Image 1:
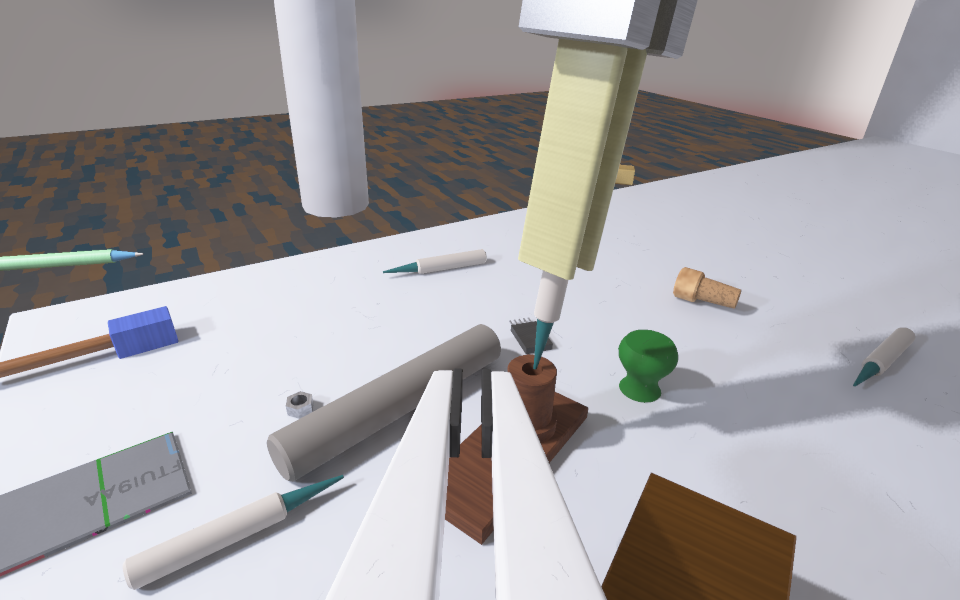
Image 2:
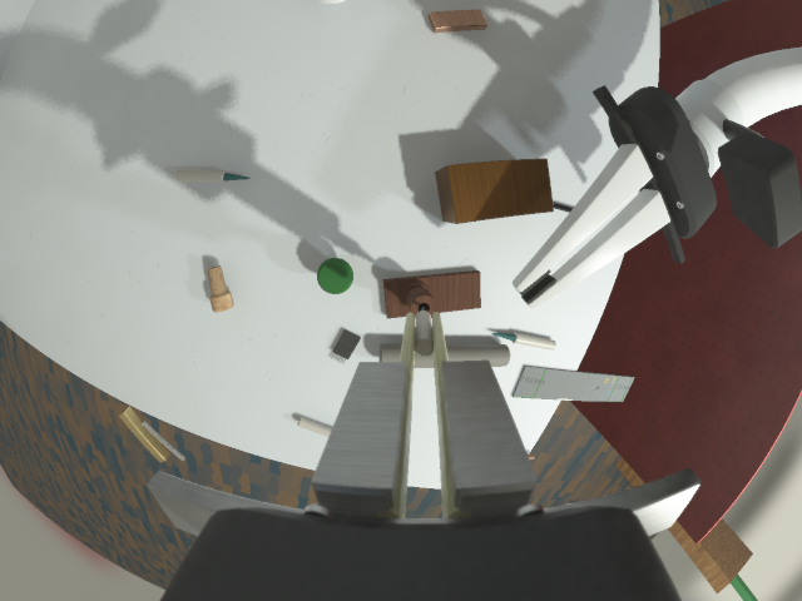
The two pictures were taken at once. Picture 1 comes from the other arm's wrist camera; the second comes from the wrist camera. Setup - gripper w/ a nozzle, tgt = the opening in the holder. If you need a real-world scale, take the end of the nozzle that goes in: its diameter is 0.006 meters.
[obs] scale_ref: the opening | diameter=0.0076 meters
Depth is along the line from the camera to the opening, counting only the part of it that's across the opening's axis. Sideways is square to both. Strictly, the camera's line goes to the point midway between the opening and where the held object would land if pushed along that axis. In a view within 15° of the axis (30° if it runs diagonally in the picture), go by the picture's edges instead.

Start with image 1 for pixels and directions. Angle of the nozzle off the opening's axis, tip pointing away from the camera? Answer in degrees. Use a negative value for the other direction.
-7.1
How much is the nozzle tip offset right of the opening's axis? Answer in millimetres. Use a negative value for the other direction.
1.0
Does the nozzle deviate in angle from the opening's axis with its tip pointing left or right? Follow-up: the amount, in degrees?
Left, 6.0°
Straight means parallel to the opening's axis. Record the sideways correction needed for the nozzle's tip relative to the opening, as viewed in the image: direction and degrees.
Right, 6.0°
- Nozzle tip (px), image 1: [535, 368]
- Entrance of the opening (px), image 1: [532, 368]
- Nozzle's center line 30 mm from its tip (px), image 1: [551, 292]
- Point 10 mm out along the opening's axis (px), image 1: [534, 345]
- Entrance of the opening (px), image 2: [423, 308]
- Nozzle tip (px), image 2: [423, 307]
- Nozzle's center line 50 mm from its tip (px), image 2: [423, 337]
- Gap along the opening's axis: 0.2 mm
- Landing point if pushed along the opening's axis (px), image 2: [423, 307]
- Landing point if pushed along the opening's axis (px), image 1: [535, 369]
